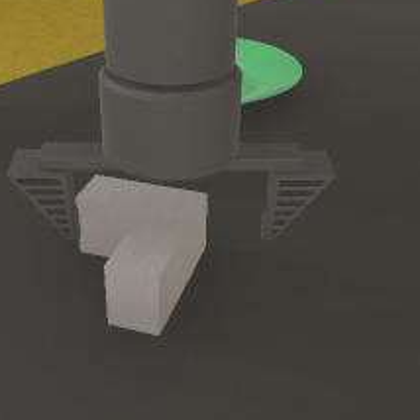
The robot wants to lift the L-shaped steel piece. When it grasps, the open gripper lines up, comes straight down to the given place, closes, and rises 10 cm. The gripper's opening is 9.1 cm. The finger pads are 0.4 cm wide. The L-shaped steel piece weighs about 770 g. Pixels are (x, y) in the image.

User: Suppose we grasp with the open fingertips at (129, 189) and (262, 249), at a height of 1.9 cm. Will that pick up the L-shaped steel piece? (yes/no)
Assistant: no
